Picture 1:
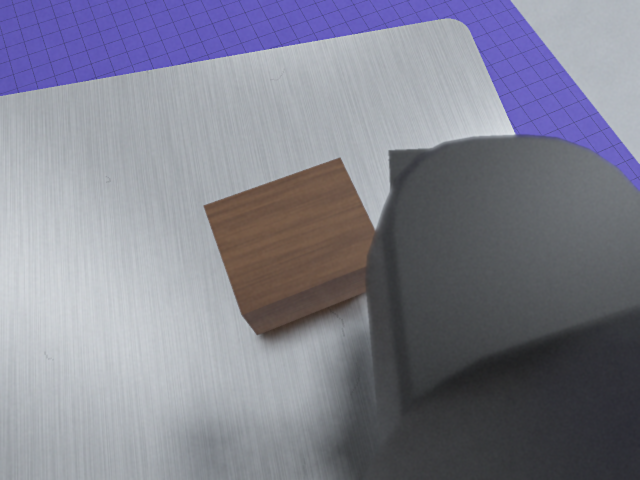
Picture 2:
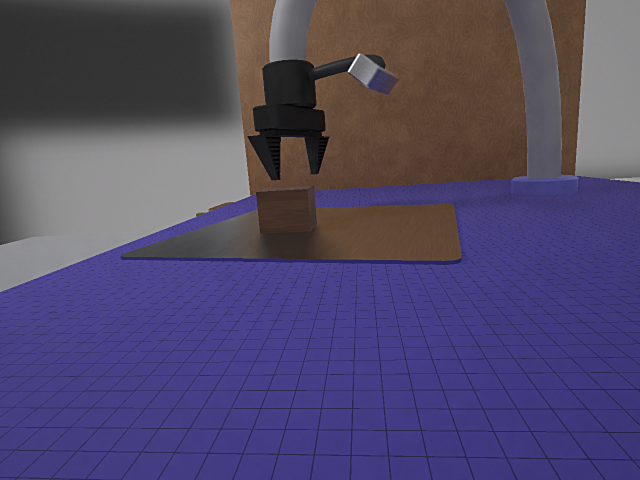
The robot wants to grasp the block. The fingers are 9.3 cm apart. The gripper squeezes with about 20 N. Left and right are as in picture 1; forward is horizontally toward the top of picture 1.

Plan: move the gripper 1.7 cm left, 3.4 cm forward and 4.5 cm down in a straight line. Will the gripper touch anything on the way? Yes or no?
Yes
